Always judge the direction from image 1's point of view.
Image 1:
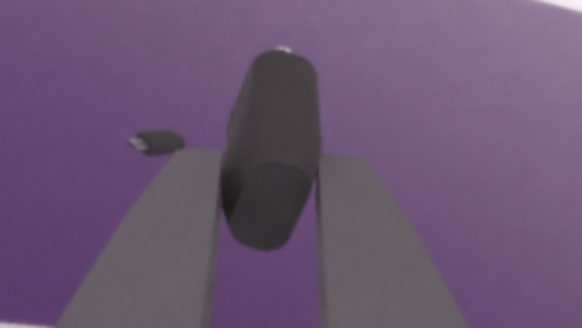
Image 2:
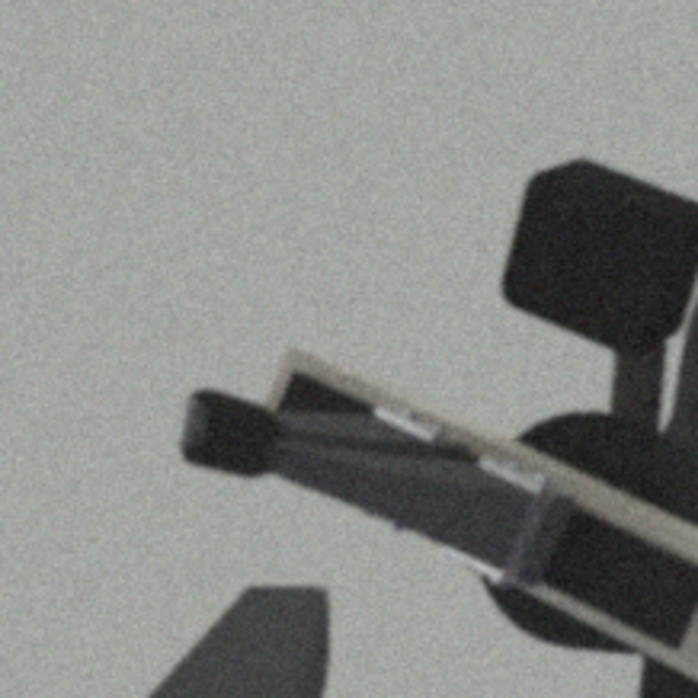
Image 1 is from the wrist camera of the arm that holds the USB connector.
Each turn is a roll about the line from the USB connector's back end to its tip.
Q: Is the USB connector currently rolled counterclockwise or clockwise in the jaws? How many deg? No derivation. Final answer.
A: 19 degrees clockwise
